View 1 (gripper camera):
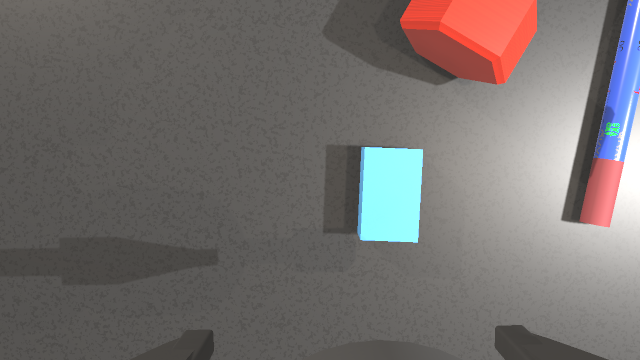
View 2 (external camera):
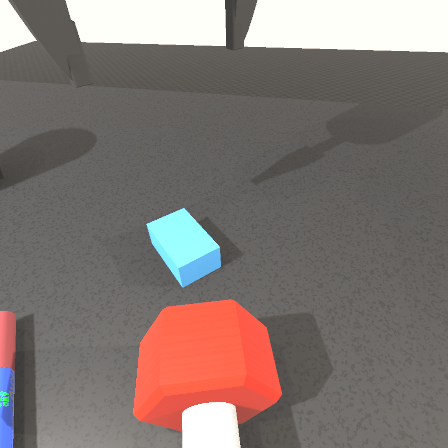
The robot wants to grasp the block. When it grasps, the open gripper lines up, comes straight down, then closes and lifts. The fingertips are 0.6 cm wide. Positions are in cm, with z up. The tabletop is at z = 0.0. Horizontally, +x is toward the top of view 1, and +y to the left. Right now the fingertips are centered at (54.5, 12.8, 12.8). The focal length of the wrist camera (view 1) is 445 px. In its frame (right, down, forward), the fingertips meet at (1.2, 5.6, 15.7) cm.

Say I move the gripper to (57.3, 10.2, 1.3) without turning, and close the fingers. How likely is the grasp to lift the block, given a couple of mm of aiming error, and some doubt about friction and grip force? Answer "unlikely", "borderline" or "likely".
likely

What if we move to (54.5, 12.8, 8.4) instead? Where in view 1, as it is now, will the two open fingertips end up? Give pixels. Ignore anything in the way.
(237, 298) and (456, 295)

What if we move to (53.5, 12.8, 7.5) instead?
(241, 313) and (450, 310)

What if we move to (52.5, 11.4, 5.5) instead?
(275, 317) and (466, 315)

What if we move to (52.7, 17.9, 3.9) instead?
(161, 301) and (339, 299)
